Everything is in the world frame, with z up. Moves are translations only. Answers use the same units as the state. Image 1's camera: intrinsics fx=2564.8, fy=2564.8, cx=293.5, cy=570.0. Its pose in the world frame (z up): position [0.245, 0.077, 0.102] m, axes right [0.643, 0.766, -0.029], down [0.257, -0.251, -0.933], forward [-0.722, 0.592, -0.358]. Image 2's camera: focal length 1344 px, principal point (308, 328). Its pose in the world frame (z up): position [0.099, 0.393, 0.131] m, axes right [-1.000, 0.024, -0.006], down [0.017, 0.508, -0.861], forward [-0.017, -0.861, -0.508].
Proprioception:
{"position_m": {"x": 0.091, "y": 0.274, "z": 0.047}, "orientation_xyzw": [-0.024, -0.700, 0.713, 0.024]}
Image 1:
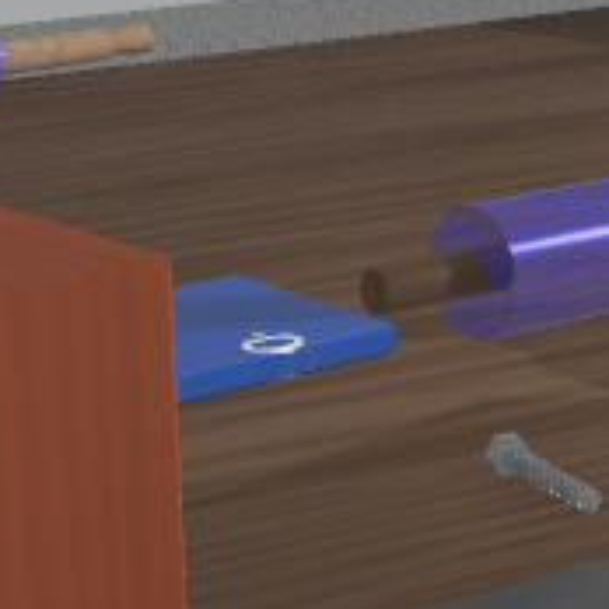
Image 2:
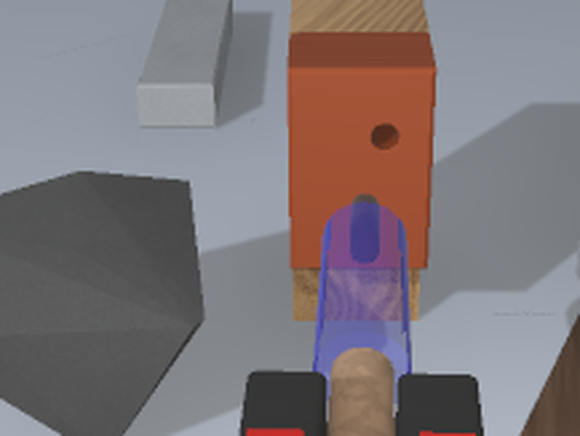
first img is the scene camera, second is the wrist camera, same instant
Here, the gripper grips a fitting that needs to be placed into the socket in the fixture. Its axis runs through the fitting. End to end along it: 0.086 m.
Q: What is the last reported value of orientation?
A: [-0.024, -0.700, 0.713, 0.024]
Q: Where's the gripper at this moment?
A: {"x": 0.091, "y": 0.274, "z": 0.047}
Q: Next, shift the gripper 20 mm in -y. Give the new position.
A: {"x": 0.091, "y": 0.254, "z": 0.047}
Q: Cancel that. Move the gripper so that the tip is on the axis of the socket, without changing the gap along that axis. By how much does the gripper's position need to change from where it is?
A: {"x": -0.004, "y": 0.000, "z": -0.001}
